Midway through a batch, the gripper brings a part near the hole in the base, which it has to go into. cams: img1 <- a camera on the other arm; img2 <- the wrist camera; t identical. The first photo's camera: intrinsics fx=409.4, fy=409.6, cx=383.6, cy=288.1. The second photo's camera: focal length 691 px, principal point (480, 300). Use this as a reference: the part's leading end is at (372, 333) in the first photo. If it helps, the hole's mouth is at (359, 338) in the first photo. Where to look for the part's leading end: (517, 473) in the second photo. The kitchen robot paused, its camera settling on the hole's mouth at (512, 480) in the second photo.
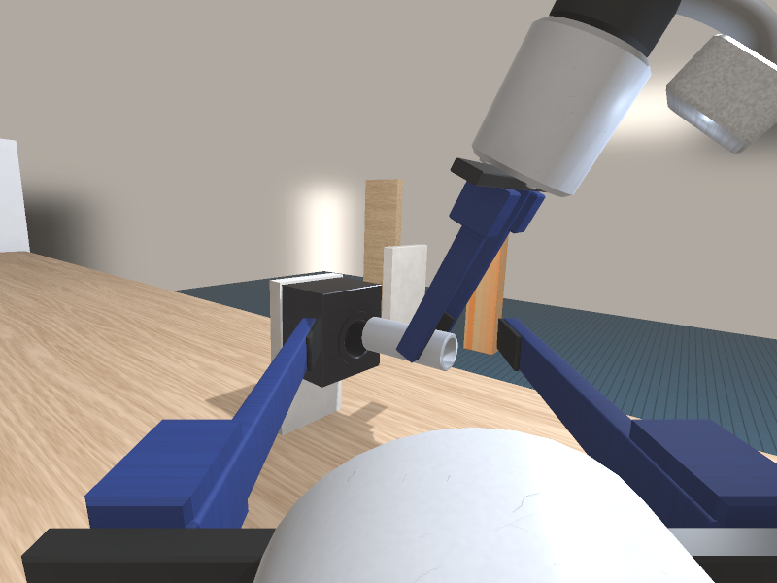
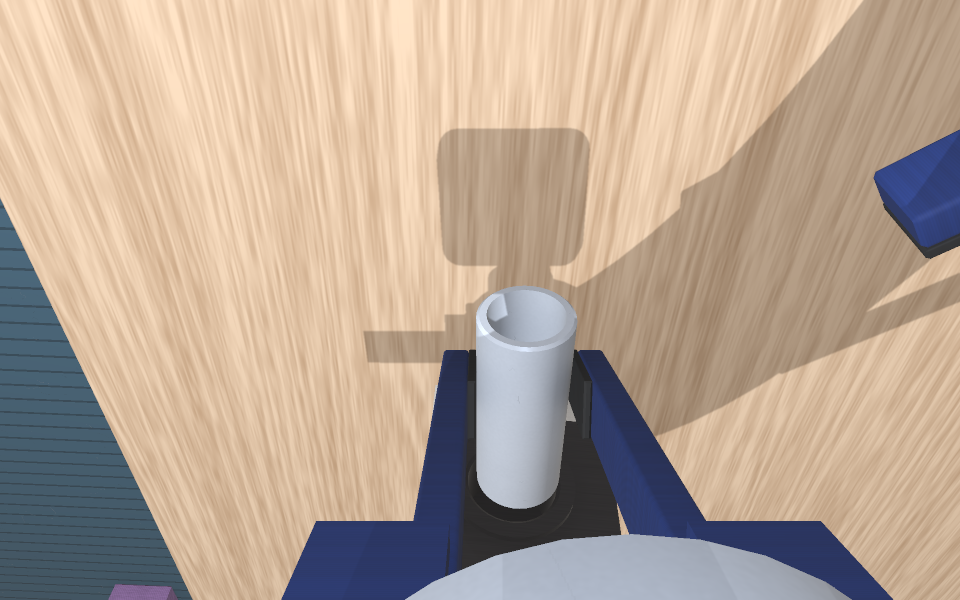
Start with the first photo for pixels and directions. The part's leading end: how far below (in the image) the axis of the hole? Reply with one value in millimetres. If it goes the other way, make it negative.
-6

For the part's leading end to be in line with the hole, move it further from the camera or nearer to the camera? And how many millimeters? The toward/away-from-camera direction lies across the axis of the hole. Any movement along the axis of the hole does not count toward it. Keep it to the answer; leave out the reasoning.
2 mm further

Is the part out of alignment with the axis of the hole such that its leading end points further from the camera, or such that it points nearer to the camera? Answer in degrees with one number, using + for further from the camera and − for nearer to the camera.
-6

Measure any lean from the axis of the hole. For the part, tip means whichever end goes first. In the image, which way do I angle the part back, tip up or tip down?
Tip up
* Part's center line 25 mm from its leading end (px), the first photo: (402, 340)
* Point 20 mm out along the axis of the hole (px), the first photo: (380, 344)
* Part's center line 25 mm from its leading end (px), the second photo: (521, 414)
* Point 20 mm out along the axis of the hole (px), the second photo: (521, 438)
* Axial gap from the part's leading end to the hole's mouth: 12 mm
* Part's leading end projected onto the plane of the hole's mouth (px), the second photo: (512, 498)
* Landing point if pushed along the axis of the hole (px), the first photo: (359, 329)
